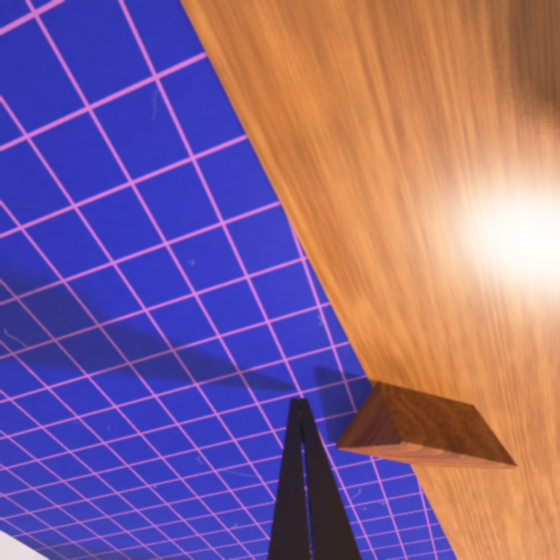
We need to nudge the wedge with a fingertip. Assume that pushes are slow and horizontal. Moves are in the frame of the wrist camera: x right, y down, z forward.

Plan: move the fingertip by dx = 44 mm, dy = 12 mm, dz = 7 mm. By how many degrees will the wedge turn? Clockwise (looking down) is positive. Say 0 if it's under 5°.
0
